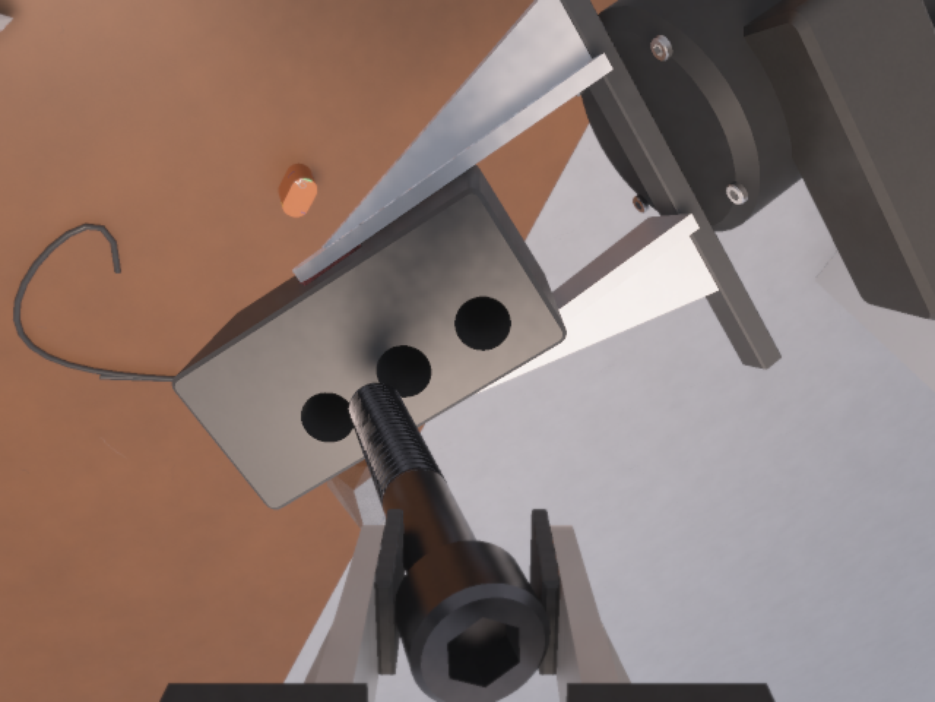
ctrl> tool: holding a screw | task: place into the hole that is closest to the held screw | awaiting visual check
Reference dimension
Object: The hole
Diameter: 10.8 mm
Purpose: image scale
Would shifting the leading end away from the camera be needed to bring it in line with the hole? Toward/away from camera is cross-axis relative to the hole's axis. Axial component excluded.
no
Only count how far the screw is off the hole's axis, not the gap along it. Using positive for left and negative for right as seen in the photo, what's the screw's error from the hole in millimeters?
+3.6 mm
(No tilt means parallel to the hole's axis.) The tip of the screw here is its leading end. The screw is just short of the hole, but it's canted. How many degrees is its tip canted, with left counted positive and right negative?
+15°
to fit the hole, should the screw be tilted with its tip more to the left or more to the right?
right
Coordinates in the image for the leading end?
(375, 406)
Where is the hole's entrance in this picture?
(403, 371)
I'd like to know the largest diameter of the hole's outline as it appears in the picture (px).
56
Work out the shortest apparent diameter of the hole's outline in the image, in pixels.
52
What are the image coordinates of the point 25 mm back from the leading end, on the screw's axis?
(402, 468)
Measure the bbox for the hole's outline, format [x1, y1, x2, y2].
[376, 345, 431, 397]
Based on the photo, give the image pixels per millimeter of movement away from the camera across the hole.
4.9
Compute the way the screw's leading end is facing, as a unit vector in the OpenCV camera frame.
[-0.27, -0.32, 0.91]
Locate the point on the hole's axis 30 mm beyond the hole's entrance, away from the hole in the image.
(390, 435)
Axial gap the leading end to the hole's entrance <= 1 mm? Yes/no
no
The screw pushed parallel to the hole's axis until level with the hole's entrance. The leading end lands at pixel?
(382, 381)
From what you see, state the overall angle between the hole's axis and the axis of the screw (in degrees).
16
